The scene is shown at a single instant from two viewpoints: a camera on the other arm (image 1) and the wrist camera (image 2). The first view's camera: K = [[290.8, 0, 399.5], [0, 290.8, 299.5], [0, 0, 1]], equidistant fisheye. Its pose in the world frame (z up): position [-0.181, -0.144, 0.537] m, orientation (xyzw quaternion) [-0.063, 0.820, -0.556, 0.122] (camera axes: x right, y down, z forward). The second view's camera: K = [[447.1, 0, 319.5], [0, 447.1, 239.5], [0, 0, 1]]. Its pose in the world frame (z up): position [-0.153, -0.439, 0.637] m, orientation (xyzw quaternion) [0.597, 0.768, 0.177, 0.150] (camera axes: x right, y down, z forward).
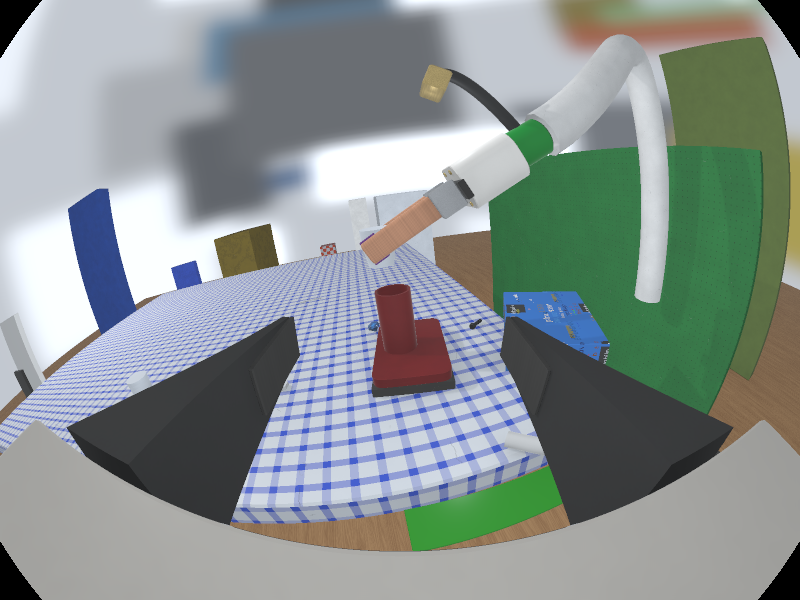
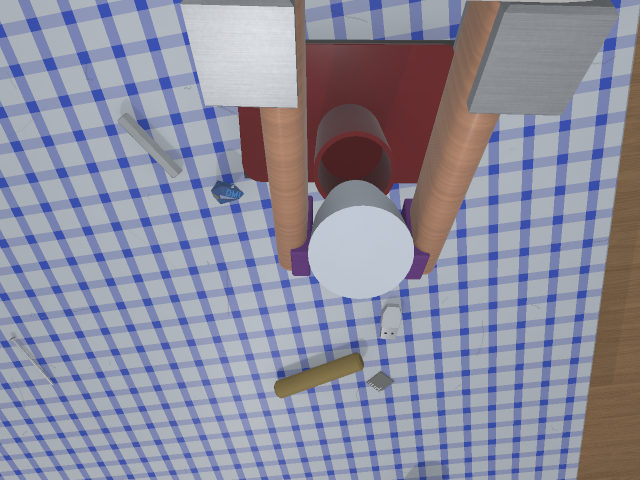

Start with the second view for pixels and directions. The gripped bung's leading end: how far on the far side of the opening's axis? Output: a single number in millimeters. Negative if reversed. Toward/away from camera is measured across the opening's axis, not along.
6.4

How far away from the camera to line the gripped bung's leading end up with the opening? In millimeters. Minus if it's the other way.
-6.4
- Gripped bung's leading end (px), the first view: (381, 264)
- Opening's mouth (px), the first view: (392, 289)
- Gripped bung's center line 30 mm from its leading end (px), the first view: (377, 235)
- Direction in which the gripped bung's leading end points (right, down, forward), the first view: [0.13, 0.93, 0.35]
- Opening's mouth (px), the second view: (354, 172)
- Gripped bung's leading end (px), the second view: (355, 209)
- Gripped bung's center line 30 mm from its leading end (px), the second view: (359, 244)
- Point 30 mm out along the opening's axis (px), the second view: (358, 197)
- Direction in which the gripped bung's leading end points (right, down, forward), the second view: [0.02, -0.45, 0.89]
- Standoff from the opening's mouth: 27.3 mm
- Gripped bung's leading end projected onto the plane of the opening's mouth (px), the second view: (352, 186)
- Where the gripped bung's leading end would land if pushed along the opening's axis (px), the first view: (385, 290)
